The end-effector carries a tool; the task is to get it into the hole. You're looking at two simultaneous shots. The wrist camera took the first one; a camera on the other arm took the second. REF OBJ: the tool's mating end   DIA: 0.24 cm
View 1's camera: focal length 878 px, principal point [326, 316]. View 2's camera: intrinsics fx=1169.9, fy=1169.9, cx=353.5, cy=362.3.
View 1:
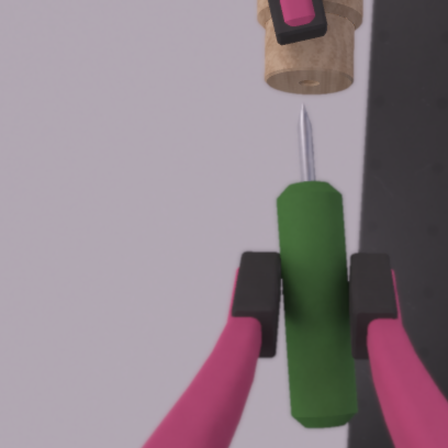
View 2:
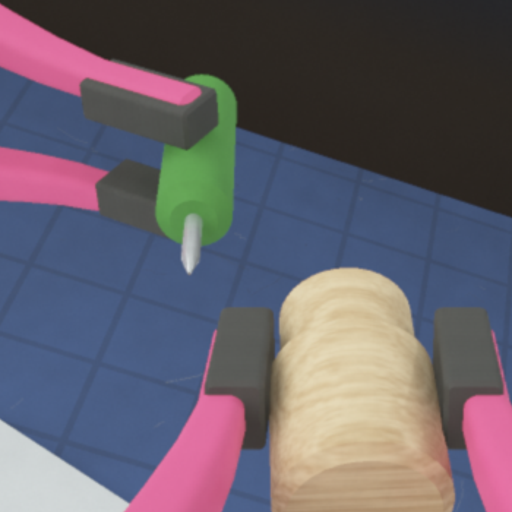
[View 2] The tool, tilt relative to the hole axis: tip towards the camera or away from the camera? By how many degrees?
4.8 degrees towards
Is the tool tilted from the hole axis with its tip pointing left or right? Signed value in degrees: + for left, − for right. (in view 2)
0.4
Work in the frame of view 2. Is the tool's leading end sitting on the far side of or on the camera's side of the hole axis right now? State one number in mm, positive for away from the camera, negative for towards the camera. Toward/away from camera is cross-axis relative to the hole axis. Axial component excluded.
0
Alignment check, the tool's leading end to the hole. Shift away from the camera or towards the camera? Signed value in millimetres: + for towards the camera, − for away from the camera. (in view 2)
0
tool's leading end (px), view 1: [302, 103]
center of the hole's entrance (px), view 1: [309, 83]
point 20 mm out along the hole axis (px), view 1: [307, 194]
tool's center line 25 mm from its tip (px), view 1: [313, 261]
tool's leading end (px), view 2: [189, 273]
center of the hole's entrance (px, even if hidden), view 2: [344, 318]
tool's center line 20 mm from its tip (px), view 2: [195, 195]
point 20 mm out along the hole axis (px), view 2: [335, 222]
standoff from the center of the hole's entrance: 9 mm
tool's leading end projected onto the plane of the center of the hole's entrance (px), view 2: [186, 318]
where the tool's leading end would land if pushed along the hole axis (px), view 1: [303, 47]
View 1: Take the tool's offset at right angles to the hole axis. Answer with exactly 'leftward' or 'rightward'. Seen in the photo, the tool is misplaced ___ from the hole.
leftward
